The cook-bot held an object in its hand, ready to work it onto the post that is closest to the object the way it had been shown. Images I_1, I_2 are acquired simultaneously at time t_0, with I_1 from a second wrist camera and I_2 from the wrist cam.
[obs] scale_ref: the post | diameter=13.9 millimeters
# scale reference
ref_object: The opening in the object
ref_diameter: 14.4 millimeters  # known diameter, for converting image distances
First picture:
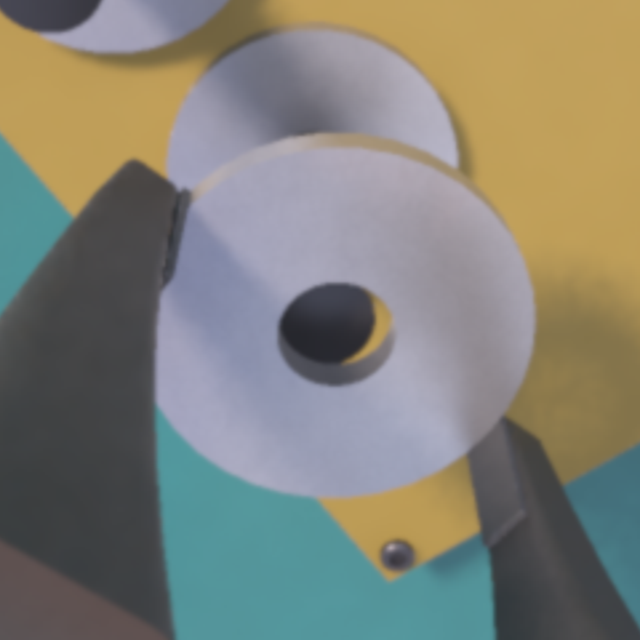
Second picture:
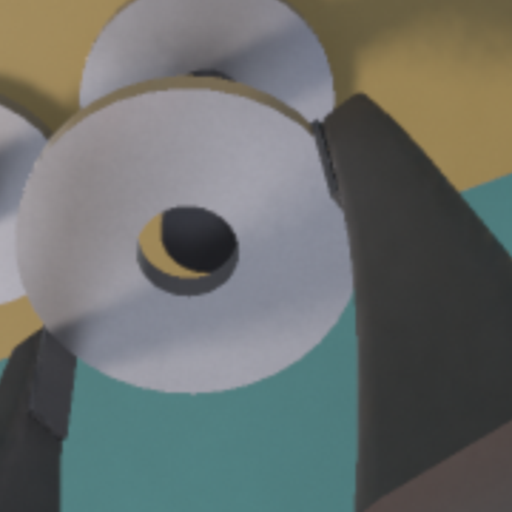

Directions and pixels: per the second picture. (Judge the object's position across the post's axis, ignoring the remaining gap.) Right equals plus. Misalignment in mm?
-2.7 mm

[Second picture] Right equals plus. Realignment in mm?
2.7 mm

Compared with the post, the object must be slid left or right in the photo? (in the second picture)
Right

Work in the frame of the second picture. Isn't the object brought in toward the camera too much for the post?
Yes

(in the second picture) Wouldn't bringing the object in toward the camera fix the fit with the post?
No
